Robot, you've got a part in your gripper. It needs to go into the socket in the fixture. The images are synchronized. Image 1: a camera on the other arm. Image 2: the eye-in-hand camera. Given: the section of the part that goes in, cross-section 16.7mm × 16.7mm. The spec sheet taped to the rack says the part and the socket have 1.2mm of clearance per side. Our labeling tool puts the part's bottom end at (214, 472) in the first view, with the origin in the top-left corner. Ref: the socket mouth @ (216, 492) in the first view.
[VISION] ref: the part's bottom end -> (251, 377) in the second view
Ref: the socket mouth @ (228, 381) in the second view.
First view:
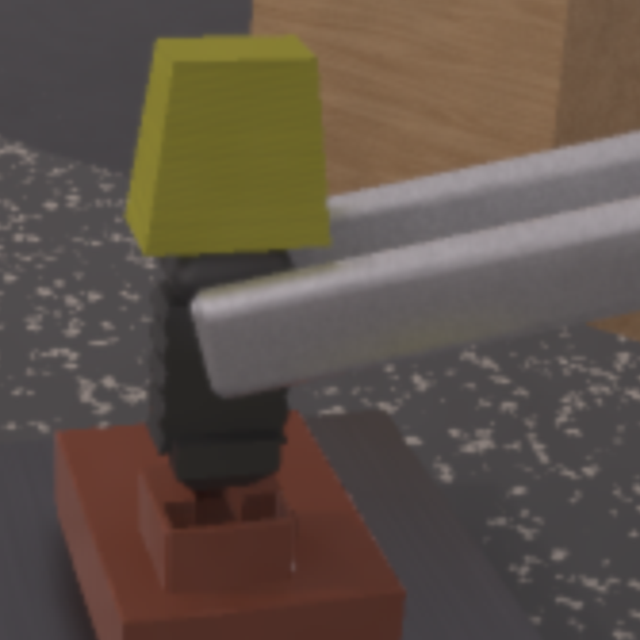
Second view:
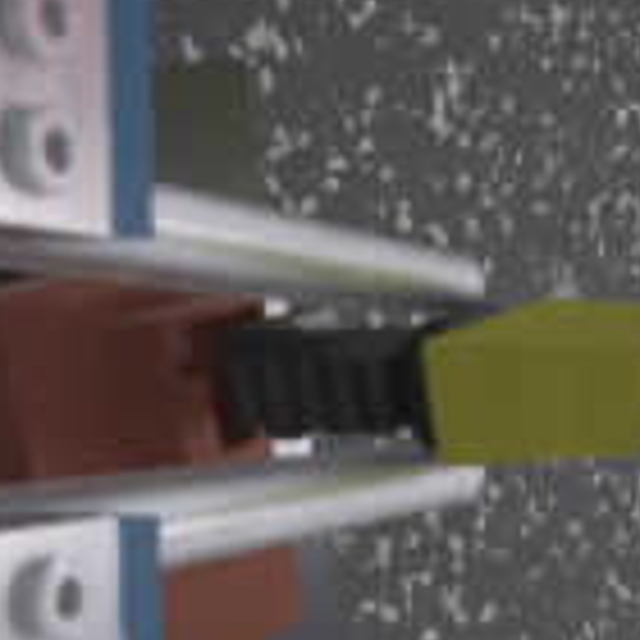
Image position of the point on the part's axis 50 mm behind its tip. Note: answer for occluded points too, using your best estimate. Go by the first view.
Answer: (229, 182)
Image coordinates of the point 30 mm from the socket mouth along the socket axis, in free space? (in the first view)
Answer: (223, 326)
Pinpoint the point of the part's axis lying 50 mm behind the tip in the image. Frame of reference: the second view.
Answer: (549, 378)
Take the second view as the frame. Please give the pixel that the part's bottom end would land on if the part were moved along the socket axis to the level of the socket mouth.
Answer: (230, 377)
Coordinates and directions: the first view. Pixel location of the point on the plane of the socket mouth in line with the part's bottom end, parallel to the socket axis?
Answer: (213, 494)
